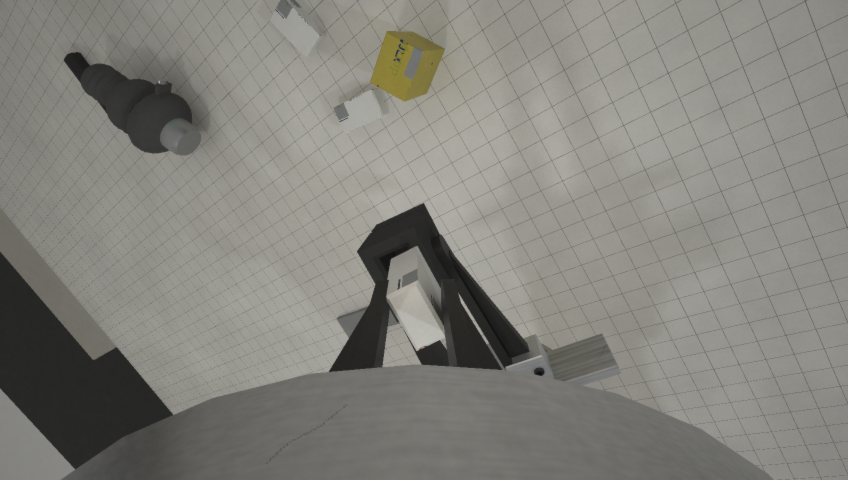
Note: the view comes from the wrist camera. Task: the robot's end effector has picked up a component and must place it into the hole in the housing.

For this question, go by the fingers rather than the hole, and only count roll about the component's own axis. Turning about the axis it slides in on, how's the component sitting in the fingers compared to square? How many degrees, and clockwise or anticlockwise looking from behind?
27.6 degrees anticlockwise
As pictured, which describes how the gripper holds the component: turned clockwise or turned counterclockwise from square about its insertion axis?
It's held turned counterclockwise from square.
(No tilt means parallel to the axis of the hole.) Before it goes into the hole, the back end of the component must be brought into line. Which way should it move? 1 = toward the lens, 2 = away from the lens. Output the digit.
2
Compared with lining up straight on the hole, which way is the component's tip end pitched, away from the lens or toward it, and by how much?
Away from the lens, 6.6°
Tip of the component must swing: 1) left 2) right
2
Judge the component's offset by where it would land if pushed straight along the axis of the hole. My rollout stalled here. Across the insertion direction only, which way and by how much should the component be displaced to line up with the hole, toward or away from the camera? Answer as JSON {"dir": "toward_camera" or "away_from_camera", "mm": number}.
{"dir": "away_from_camera", "mm": 3.8}
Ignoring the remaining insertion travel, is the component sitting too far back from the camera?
No.
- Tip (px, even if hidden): (416, 274)
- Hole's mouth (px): (404, 276)
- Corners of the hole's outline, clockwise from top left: (377, 259), (405, 247), (431, 294), (403, 305)
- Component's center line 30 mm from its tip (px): (417, 312)
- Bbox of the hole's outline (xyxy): [377, 247, 431, 305]
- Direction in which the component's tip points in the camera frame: [-0.02, -0.26, 0.96]
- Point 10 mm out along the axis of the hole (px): (399, 289)
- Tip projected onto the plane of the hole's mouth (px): (417, 271)
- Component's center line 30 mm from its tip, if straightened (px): (402, 319)
